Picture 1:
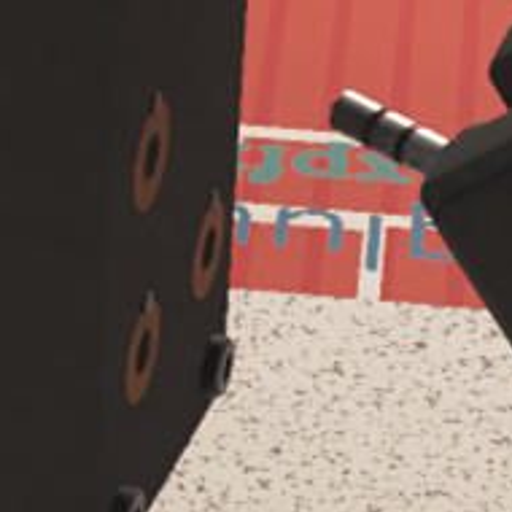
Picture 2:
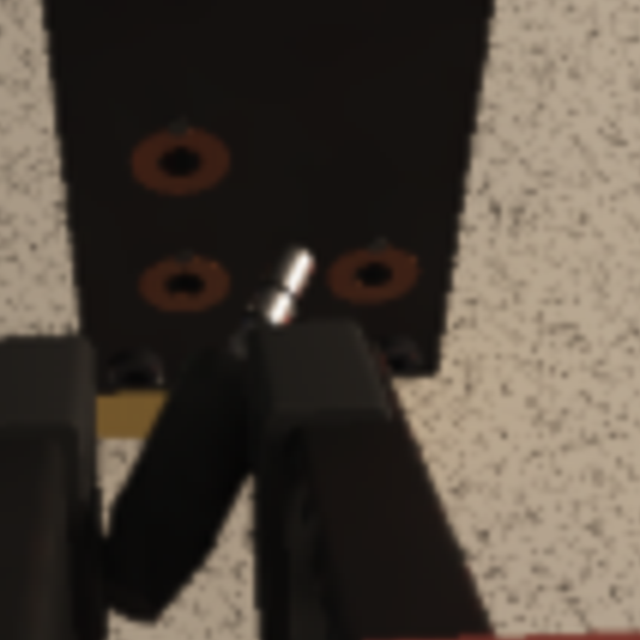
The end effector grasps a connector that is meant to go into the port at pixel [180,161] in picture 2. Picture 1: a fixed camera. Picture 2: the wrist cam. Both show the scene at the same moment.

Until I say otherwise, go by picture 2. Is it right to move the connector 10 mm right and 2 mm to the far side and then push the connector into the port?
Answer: Not yet. That move goes the wrong way. Tilt the connector's rear end 26.1 degrees right, pivoting on its tip. Shift the connector 10 mm left and 2 mm to the far side. Then guide it straight in.
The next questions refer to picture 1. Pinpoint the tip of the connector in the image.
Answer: (338, 109)
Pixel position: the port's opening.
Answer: (151, 156)
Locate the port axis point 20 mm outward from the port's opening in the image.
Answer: (382, 203)
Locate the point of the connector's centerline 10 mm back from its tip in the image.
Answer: (427, 155)
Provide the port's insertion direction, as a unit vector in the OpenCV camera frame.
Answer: [-0.95, -0.24, 0.21]
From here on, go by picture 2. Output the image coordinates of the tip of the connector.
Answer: (296, 256)
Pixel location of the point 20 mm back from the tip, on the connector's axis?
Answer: (205, 440)
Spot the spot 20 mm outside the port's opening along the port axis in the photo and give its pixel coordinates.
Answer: (190, 341)
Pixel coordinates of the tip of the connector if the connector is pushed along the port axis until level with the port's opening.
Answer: (284, 139)
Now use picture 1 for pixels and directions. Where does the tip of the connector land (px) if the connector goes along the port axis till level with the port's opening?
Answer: (187, 79)
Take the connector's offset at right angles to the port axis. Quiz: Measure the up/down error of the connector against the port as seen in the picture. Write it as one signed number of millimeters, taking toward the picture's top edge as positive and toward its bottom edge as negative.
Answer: +7 mm
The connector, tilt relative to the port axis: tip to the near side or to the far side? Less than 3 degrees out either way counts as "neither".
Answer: far side
